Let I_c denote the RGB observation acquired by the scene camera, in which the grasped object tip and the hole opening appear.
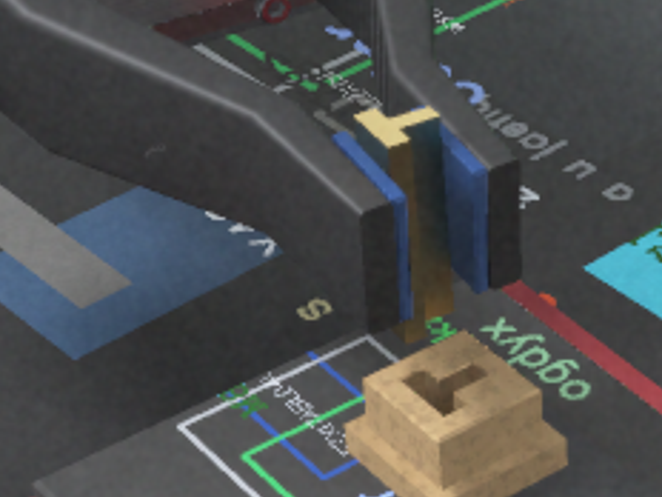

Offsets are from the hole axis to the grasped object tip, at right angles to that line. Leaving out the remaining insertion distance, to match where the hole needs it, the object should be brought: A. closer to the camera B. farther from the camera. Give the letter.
A
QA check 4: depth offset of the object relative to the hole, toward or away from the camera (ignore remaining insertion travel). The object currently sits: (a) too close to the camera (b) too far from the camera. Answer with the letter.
b
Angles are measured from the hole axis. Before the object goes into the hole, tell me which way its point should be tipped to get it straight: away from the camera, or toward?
Away
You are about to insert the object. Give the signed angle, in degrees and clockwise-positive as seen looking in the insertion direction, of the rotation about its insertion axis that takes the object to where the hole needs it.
-7.0°
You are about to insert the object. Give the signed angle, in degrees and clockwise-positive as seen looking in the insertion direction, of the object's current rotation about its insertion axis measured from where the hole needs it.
+7.0°
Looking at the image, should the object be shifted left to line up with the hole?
No
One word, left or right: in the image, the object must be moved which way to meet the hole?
right
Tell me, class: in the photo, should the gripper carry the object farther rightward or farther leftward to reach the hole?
It should carry it farther rightward.
